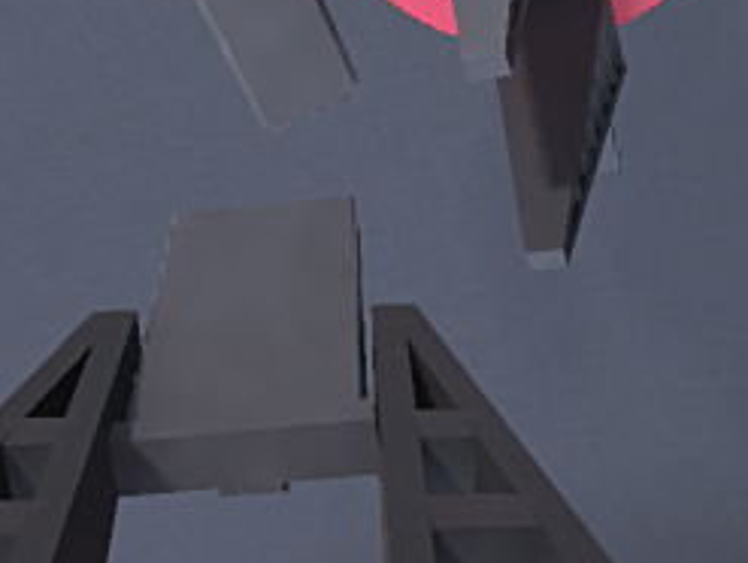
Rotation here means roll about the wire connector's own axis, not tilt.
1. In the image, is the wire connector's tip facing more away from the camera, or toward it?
away

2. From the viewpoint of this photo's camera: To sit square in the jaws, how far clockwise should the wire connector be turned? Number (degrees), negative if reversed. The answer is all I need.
6
